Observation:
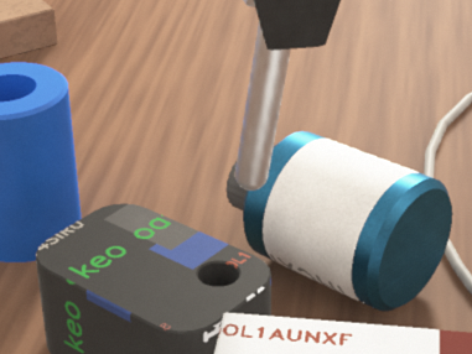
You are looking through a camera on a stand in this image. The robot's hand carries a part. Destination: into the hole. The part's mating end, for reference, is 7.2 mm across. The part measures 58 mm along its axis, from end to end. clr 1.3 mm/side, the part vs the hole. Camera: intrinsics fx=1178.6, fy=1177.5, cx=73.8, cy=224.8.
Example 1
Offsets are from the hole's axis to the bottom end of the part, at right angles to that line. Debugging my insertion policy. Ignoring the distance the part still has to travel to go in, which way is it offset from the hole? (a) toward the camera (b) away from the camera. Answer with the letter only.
a
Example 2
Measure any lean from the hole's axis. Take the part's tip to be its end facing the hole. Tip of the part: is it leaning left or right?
Left.
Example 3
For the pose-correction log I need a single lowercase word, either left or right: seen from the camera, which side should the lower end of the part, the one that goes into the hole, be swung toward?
right
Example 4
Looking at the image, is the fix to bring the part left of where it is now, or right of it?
The fix is to bring it left.
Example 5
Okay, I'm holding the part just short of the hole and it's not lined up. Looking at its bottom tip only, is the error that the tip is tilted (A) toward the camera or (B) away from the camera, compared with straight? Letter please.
B
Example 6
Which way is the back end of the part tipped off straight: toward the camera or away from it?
The back end is tipped toward the camera.
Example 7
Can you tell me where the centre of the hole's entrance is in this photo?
(218,273)
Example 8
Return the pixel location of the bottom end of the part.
(249,186)
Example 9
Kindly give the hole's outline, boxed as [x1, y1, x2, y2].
[197, 261, 239, 285]
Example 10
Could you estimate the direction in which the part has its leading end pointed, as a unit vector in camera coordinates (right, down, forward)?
[-0.04, 0.76, 0.65]
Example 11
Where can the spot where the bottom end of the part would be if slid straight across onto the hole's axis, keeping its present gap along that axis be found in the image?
(216,182)
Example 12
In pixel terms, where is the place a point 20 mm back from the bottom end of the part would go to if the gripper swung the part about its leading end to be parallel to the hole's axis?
(248,106)
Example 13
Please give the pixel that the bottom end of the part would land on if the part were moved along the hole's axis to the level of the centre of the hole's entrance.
(250,278)
